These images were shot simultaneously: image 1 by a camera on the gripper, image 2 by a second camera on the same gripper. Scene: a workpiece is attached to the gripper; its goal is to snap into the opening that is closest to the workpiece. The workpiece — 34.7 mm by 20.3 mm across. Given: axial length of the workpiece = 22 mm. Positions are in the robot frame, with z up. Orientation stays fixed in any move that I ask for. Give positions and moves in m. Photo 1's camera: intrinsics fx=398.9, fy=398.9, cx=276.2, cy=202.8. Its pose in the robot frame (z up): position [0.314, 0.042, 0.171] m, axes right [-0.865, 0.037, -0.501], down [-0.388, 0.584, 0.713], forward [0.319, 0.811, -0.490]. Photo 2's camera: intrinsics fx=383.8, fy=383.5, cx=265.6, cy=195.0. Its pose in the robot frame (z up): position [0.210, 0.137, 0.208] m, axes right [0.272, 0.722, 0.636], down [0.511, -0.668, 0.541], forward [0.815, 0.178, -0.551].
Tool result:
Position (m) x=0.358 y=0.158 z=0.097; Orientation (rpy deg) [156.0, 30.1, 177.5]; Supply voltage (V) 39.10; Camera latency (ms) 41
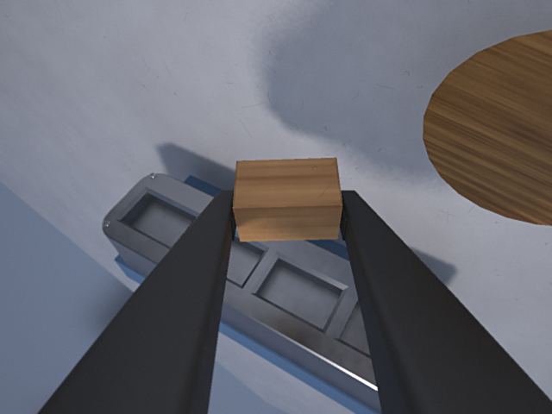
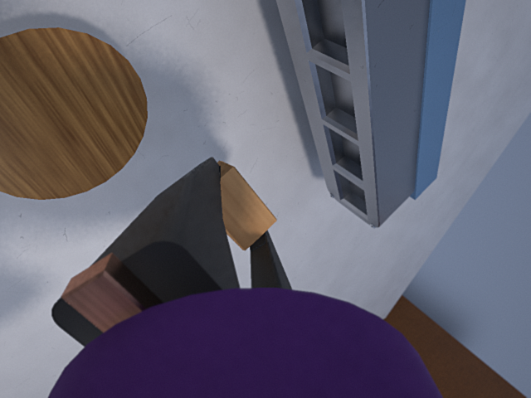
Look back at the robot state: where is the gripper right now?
x=0.358 y=0.158 z=0.097
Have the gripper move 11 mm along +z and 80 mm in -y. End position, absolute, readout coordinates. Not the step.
x=0.358 y=0.078 z=0.108
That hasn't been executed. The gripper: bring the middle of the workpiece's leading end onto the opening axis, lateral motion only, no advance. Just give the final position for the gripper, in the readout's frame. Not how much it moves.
x=0.353 y=0.158 z=0.097
